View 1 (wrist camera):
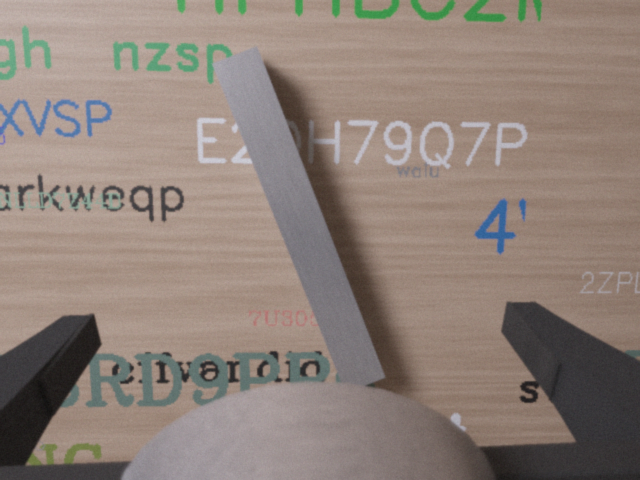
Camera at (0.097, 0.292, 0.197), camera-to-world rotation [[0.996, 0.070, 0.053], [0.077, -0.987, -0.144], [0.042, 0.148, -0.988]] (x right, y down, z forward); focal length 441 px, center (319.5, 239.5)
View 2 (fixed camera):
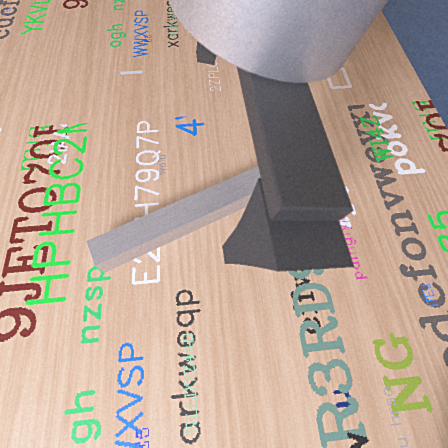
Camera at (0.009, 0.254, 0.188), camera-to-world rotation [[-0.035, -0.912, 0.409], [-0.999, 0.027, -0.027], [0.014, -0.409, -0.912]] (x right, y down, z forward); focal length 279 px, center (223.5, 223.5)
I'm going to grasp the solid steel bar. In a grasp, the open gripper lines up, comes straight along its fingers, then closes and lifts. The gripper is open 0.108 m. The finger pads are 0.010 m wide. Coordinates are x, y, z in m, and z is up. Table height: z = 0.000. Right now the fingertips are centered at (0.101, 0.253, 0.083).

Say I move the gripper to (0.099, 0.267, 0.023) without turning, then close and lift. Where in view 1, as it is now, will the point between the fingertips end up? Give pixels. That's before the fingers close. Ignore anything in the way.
(301, 238)

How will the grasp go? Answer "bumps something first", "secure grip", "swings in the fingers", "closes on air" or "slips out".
closes on air
